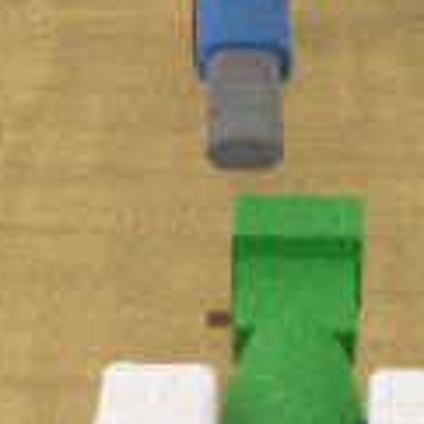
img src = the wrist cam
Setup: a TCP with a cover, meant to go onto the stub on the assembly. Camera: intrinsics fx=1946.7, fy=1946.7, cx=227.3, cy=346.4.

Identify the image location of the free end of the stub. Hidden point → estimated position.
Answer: (244, 153)

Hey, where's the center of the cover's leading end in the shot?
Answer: (297, 232)

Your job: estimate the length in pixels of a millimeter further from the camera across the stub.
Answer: 8.3

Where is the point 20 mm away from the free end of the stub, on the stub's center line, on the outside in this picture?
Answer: (246, 255)

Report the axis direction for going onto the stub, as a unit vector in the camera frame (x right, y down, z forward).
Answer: [0.00, -0.57, 0.82]

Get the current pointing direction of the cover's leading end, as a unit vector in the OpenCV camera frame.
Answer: [0.04, -0.58, 0.81]

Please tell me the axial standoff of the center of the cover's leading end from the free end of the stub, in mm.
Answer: 6.8 mm

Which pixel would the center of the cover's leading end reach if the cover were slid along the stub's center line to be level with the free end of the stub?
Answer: (295, 199)

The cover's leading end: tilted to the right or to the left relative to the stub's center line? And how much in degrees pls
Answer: right, 3 degrees

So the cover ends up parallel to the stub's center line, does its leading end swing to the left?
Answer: yes

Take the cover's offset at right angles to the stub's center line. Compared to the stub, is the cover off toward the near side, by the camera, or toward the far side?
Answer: Toward the far side, 5.8 mm.

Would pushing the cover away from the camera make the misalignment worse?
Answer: Yes

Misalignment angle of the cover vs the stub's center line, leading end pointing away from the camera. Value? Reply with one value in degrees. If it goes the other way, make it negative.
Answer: 0
